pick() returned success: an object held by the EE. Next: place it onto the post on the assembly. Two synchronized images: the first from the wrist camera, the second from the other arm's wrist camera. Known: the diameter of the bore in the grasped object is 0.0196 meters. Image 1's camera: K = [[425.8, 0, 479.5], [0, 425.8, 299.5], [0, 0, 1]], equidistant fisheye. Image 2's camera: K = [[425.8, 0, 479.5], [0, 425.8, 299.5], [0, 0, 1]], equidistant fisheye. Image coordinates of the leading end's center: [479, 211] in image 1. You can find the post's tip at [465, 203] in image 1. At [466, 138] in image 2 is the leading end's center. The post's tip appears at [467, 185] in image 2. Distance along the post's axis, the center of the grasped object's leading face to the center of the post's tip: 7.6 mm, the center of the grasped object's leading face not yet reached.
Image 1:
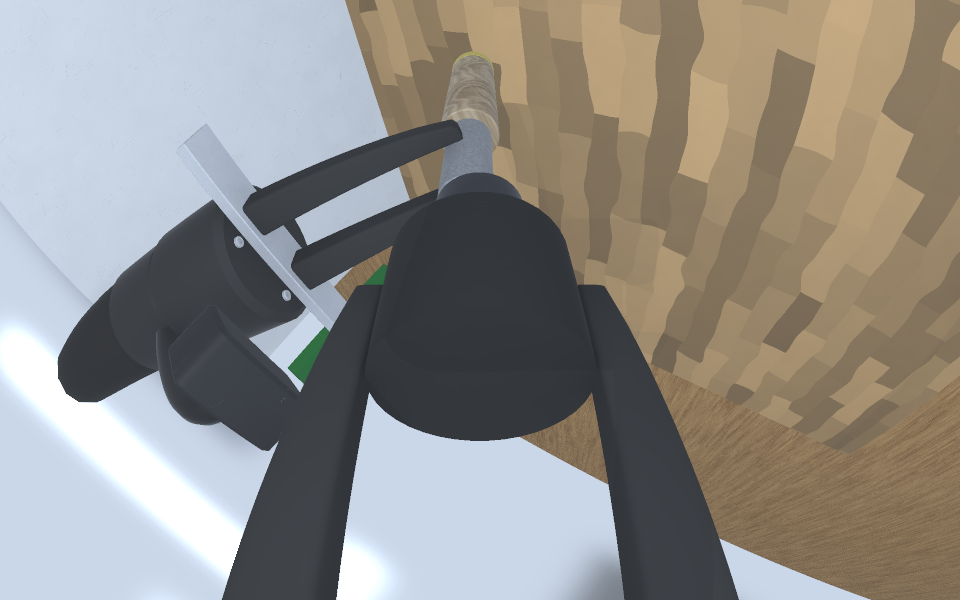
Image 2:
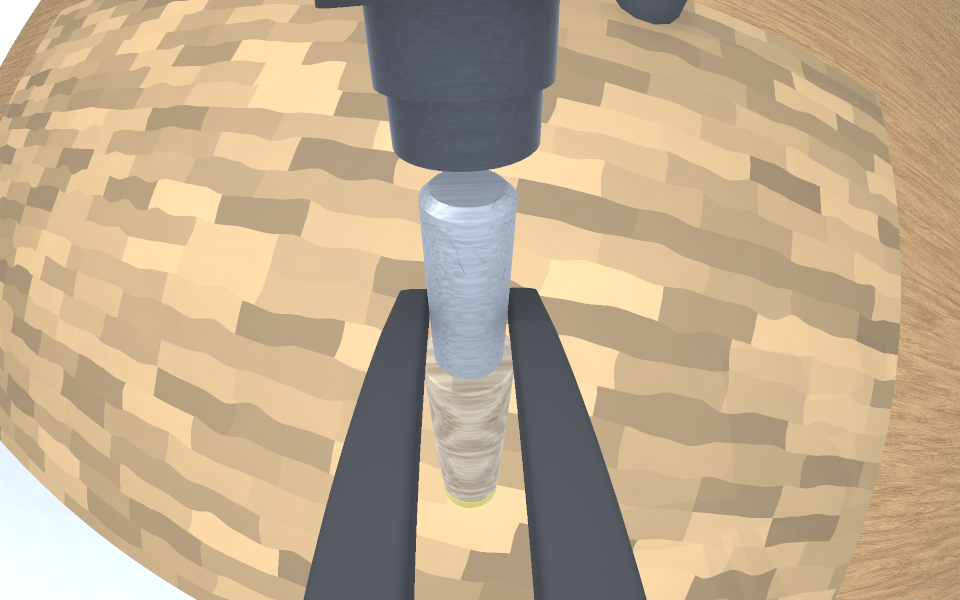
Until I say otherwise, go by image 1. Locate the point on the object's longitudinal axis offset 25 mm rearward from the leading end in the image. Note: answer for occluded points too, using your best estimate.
[479, 262]

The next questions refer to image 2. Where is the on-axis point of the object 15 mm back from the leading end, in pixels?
[463, 62]

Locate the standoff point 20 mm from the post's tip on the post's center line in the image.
[467, 84]

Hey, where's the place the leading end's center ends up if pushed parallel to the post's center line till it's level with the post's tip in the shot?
[466, 173]

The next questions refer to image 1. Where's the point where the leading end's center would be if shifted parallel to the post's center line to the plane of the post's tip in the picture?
[479, 198]

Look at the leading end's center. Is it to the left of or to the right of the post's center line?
right

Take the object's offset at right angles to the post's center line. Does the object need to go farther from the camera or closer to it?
Farther from the camera, by 2.2 mm.

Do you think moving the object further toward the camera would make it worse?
Yes

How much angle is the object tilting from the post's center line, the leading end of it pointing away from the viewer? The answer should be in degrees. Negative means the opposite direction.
2
